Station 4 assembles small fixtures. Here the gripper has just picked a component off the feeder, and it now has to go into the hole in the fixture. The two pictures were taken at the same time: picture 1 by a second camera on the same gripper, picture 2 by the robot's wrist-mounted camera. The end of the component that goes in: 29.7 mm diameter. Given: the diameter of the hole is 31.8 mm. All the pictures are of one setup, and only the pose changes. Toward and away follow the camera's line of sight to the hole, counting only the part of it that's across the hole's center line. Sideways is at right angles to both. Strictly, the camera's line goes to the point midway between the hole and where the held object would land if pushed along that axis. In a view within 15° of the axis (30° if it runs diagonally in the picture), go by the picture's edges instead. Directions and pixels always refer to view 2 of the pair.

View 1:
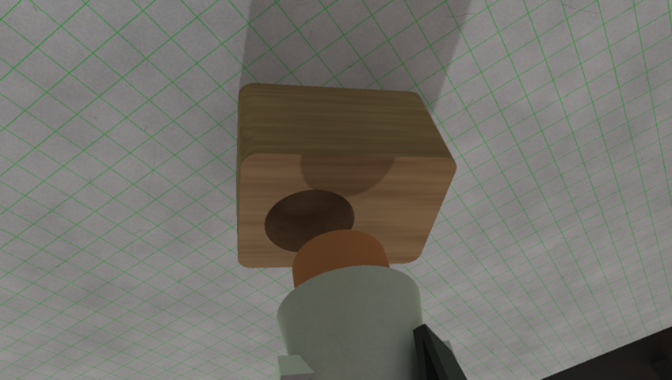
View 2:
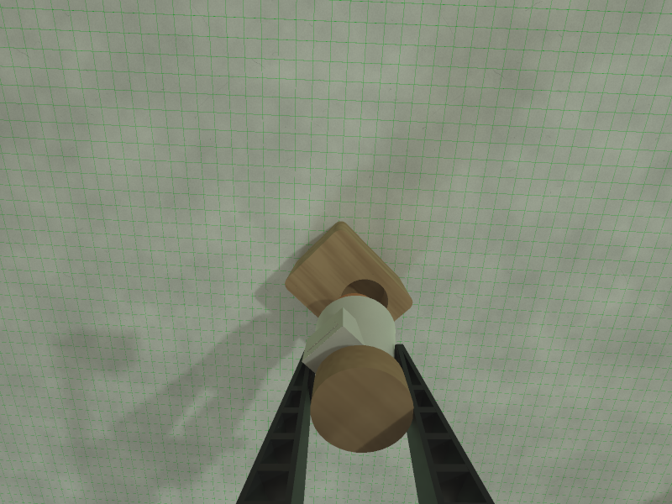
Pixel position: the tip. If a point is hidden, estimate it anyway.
[353, 315]

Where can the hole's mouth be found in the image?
[364, 301]

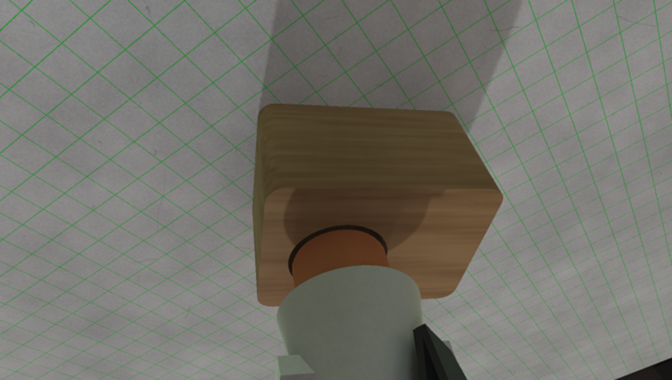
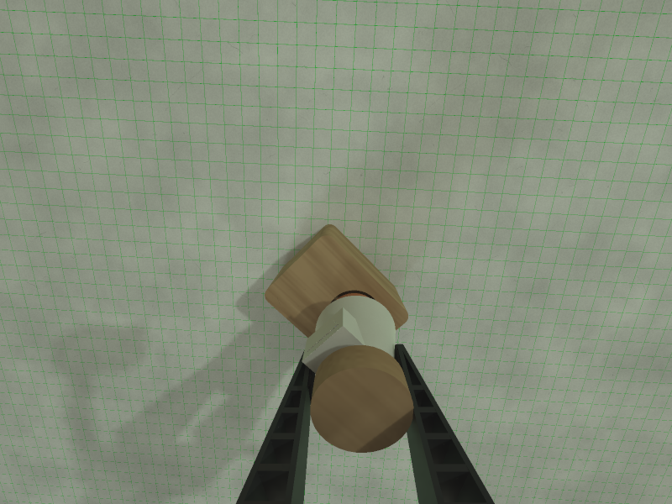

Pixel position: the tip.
[353, 315]

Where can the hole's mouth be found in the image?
[353, 315]

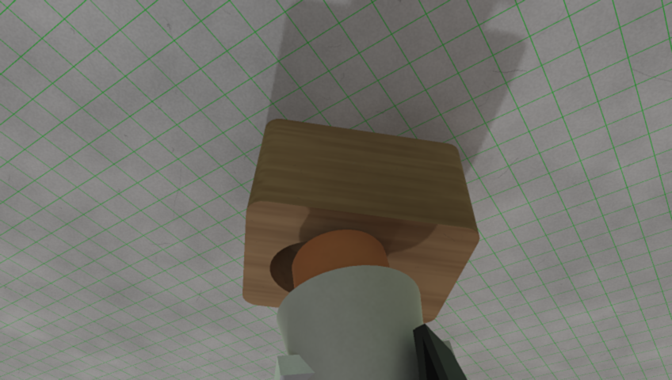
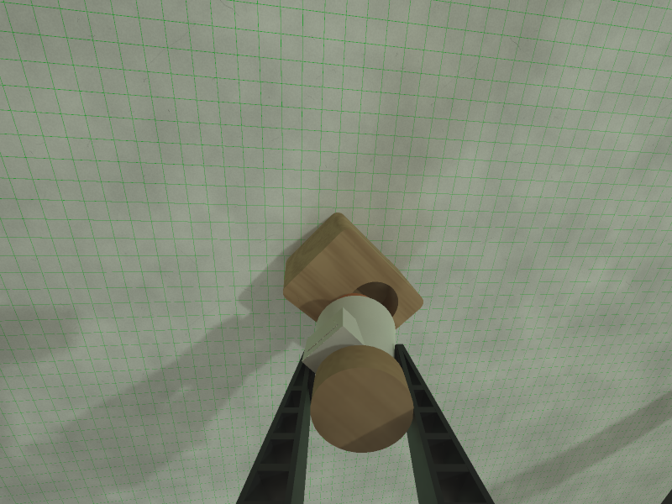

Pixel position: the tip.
[353, 315]

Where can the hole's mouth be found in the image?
[372, 305]

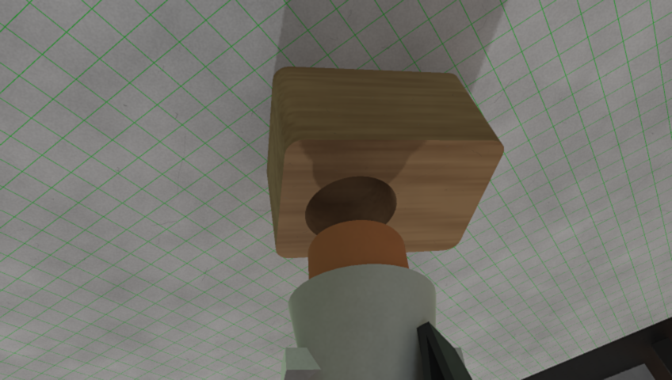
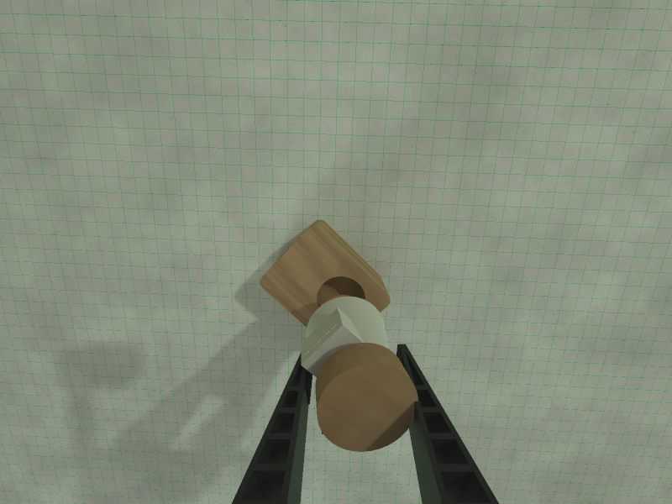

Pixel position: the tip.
[341, 317]

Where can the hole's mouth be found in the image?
[341, 299]
